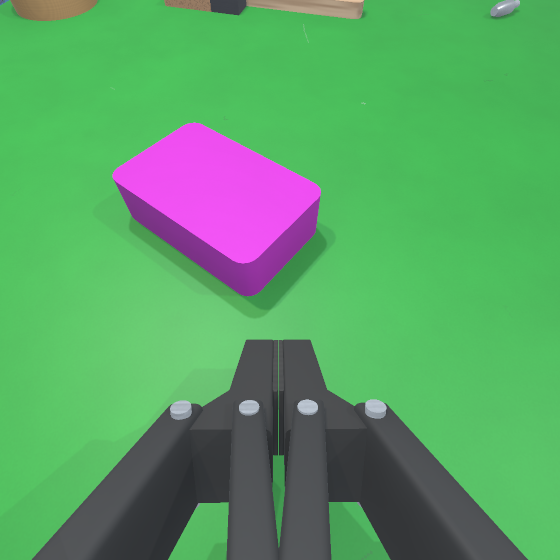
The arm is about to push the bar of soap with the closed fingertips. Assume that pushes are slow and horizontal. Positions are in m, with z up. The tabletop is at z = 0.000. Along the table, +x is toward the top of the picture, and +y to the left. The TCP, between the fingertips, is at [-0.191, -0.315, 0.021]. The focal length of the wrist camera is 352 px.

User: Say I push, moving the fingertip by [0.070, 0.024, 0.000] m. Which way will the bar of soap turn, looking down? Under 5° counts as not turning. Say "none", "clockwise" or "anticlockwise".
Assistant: none

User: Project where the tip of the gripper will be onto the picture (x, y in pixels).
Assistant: [223, 212]

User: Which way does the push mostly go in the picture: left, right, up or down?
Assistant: up

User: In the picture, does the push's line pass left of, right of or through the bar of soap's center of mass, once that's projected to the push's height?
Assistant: Through it

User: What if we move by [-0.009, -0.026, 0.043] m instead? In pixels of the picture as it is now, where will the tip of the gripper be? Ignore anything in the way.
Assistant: [398, 342]
